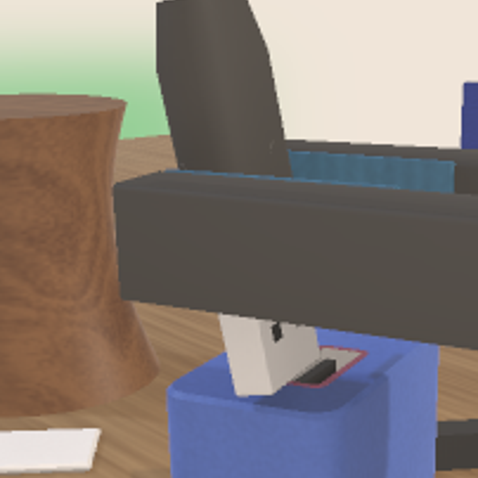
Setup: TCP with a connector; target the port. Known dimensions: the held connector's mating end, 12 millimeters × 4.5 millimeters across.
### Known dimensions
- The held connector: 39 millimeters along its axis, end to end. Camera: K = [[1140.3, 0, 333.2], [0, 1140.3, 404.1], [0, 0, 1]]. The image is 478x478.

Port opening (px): x=320, y=365
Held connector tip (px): x=280, y=376
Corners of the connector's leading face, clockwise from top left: x=235, y=397, x=286, y=359, x=322, y=357, x=273, y=395
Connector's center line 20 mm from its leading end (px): x=241, y=190
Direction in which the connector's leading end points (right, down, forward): [0.18, 0.93, 0.30]
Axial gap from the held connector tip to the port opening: 1.6 mm
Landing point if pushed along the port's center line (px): x=280, y=390
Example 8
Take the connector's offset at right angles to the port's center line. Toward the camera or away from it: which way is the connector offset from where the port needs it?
Toward
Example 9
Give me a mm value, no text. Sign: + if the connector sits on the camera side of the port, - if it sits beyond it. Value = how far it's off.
8.3
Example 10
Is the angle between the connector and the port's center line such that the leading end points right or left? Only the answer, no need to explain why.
Right
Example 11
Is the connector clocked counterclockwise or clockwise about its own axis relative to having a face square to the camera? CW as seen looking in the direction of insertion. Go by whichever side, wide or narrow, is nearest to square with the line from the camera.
Clockwise
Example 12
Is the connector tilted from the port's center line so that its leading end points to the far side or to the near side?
Near side
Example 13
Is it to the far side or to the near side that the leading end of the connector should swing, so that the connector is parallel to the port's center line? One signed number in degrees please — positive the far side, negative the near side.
+3
